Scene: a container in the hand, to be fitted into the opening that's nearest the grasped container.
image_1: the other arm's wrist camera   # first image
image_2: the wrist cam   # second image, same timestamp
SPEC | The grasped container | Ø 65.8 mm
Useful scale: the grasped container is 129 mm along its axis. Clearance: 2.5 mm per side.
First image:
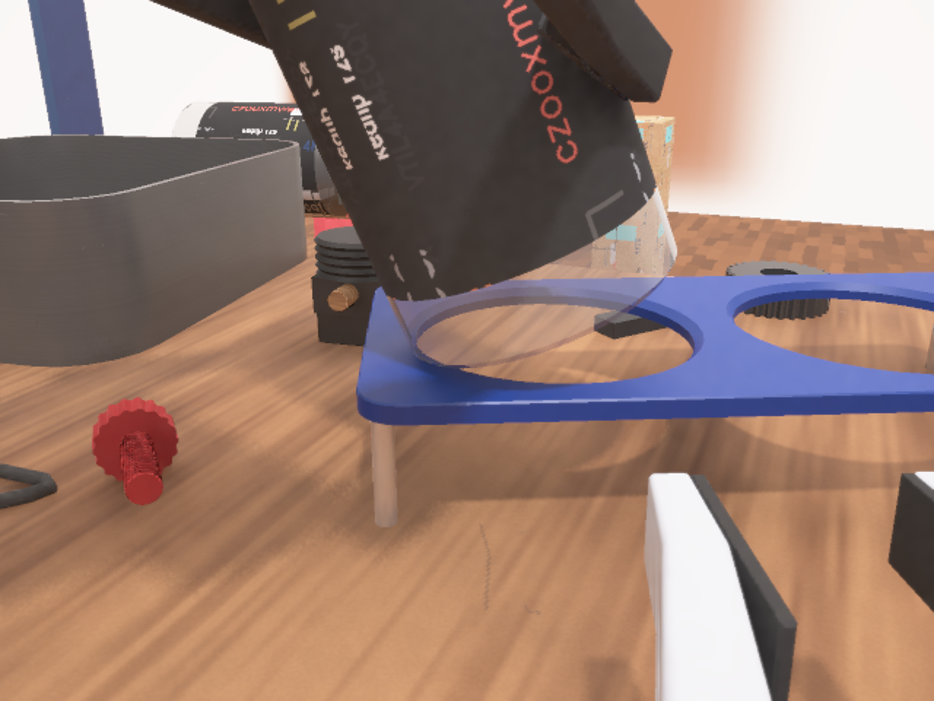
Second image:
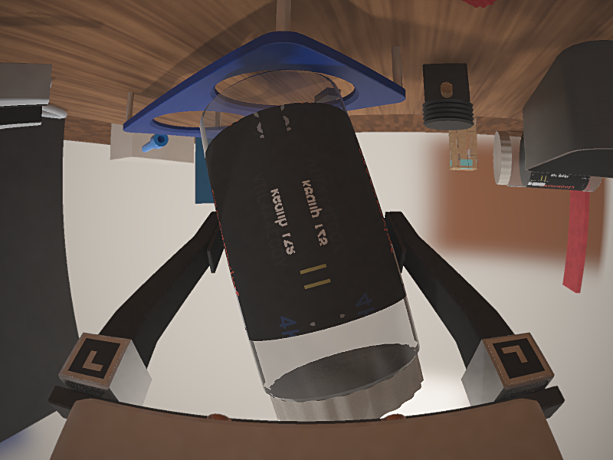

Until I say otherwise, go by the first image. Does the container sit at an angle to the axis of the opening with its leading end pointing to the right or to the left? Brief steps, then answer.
Leading end at [541, 300]
50 mm back along its center line: [461, 95]
If it were straight, that would be at [548, 77]
The difference has a component of 85.6 px to the left
At about 4.64 px/mm, that's 85.6 / 4.64 = 18.4 mm
Its back end leans asin(18.4 / 50) = 22° that way, so its leading end points to the right
=> Right

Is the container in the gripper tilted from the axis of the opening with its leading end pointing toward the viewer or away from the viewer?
Away

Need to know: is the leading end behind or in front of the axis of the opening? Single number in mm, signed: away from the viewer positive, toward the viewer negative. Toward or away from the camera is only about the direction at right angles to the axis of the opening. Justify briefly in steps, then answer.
The first image: leading end at [541, 300], opening at [553, 327]
The second image: leading end at [270, 111], opening at [284, 96]
Let g be the gap along the axis, d the offset away from the first image's camera, and s the offset to the right in the first image
s ≈ -3.0 mm
In the first image it looks 6.4 mm out along the axis: 0.95 g + 0.32 d = 6.4
In the second image it looks -6.6 mm across the axis (right is positive): 0.62 d - 0.78 s = -6.6
Solving: g = 11.6 mm, d = -14.4 mm
=> -14.4
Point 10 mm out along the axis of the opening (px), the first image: [554, 289]
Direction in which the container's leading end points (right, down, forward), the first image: [0.38, 0.86, 0.34]
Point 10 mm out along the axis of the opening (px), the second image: [284, 114]
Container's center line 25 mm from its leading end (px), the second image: [283, 159]
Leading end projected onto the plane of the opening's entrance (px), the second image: [270, 88]
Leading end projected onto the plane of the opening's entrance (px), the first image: [540, 346]
